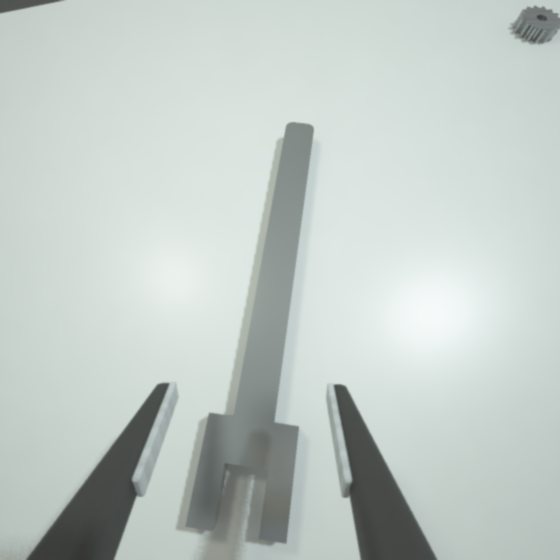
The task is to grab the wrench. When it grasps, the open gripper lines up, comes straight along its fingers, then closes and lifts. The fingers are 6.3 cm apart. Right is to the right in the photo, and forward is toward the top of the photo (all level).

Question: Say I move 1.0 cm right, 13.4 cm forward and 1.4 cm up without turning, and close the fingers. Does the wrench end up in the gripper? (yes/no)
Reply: no

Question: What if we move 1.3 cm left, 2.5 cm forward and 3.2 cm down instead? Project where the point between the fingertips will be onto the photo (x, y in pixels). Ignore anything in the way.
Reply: (233, 344)

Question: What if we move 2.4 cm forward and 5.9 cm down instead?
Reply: (259, 354)

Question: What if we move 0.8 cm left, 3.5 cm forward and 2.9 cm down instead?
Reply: (242, 324)

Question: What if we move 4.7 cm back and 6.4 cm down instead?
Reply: (257, 486)

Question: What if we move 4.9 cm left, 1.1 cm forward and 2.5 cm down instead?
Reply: (160, 369)

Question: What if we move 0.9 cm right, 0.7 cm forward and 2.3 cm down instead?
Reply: (273, 378)

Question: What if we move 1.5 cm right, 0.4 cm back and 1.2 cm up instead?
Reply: (289, 399)

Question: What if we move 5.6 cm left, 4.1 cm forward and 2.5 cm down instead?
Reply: (154, 313)
